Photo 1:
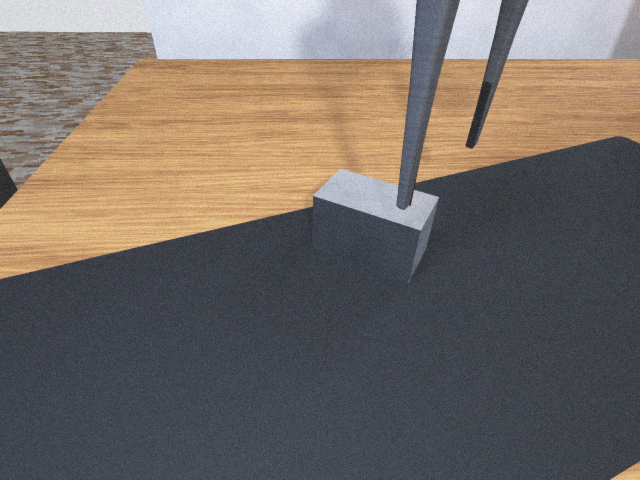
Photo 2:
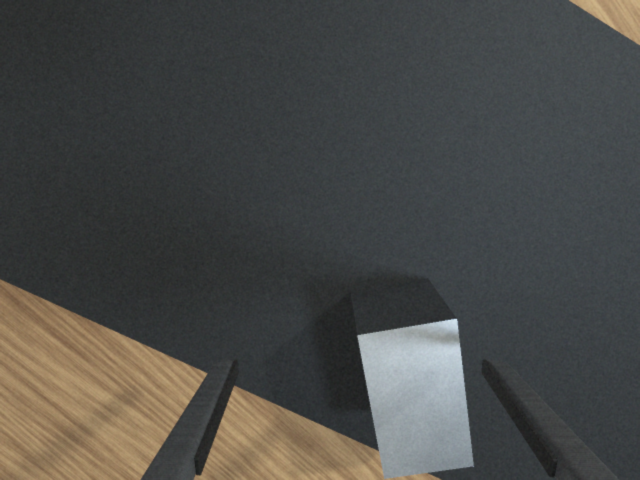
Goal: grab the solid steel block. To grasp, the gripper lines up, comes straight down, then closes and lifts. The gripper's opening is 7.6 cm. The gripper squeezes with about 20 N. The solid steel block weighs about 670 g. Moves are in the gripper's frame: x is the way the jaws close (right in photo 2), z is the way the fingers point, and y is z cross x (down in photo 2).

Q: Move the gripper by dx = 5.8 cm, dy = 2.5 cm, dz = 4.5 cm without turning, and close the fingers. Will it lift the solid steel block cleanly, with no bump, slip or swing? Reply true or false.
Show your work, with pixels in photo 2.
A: Open fingertips: (395, 358) and (570, 357)
Their height above the table: 1.0 cm
Way in: a finger hits the solid steel block at (406, 407).
Answer: false
